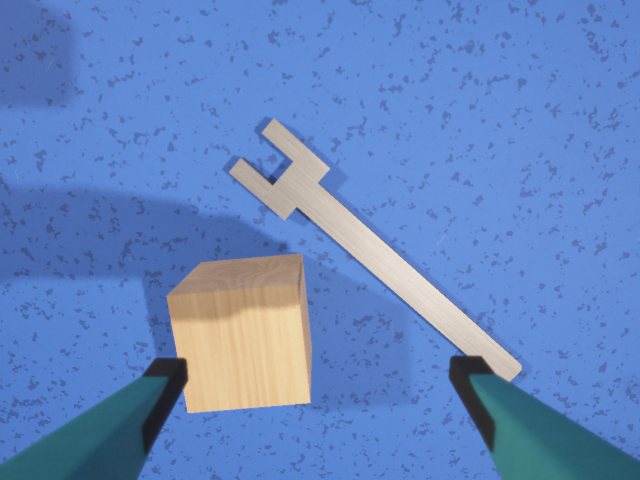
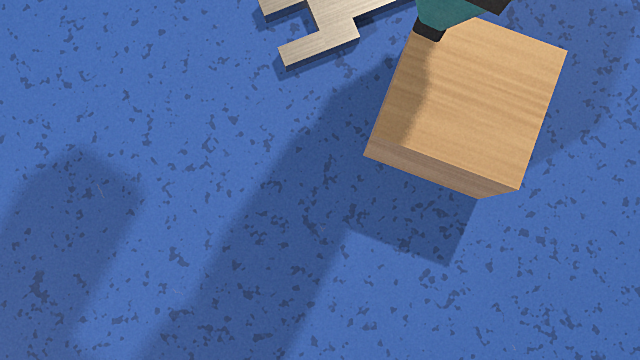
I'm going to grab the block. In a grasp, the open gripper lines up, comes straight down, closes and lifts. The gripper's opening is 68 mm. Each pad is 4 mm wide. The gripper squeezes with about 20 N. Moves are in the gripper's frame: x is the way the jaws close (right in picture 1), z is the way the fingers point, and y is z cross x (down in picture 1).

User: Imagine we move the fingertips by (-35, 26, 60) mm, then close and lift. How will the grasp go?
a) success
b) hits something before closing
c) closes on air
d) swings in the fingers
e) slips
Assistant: a

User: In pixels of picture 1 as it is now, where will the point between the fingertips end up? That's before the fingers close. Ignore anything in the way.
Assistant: (235, 350)

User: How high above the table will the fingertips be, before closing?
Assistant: 41 mm

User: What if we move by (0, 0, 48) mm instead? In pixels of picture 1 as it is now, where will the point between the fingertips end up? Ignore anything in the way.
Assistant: (318, 301)

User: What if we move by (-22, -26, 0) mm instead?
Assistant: (228, 274)

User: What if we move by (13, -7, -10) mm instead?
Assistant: (372, 366)

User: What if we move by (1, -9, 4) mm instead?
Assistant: (321, 331)

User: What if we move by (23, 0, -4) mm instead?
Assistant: (410, 376)

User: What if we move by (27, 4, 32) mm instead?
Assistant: (398, 330)

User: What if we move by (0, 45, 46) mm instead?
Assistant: (318, 411)
